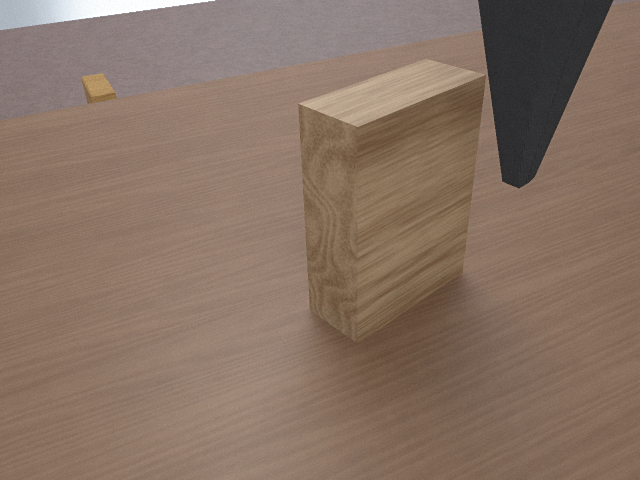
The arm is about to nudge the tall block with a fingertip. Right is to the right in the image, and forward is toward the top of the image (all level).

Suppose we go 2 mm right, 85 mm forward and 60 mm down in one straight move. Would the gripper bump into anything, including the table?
Yes.
